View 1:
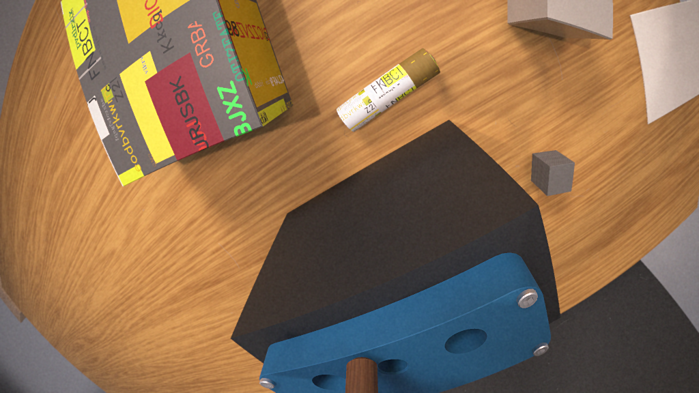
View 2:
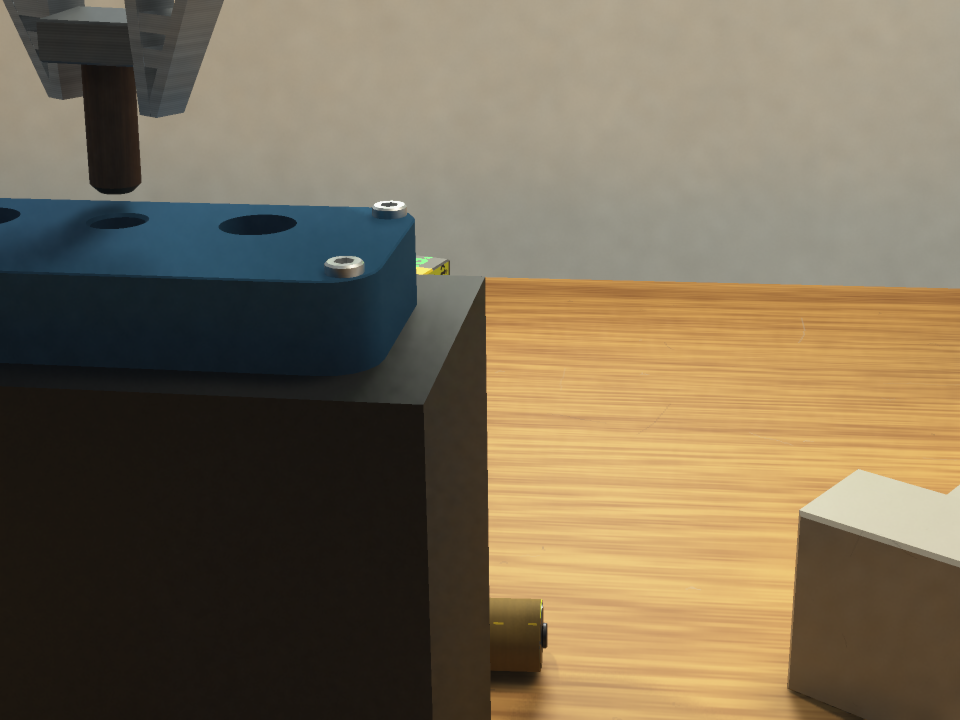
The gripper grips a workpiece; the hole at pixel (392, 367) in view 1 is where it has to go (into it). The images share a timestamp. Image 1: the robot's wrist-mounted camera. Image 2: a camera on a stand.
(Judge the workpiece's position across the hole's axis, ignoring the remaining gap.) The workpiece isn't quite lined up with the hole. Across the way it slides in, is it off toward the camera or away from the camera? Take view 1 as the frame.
toward
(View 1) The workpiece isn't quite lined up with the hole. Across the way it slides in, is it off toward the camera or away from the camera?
toward
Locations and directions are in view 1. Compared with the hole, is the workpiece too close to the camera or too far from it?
Too close
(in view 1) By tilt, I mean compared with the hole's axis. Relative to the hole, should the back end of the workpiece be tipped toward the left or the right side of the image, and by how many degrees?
Toward the left side, 2 degrees
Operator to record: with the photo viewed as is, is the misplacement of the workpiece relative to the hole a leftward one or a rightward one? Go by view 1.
Leftward
